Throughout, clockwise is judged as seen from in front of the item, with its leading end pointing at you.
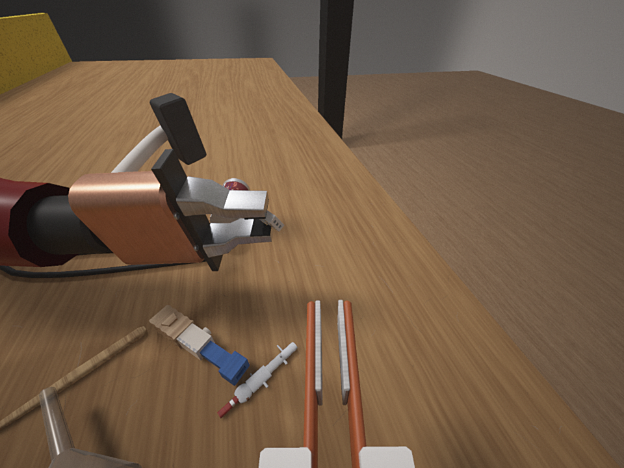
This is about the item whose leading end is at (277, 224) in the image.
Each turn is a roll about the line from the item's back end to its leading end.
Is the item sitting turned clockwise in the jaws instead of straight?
No
